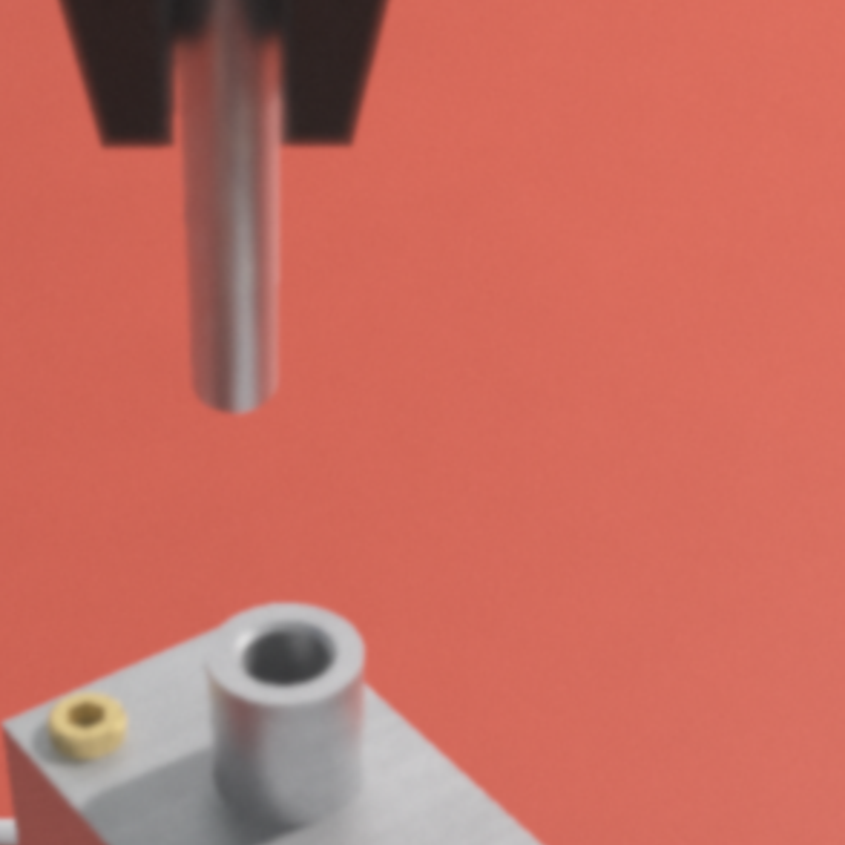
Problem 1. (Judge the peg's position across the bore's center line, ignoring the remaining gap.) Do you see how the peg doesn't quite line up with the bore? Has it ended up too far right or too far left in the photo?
It's ended up too far left.
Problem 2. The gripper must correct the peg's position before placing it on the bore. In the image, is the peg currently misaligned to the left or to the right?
To the left
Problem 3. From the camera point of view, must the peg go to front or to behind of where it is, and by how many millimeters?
To behind, 7 mm
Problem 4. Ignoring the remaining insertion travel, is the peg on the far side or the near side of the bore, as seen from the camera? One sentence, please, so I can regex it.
It is on the near side.
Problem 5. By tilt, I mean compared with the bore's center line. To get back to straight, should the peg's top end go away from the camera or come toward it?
Away
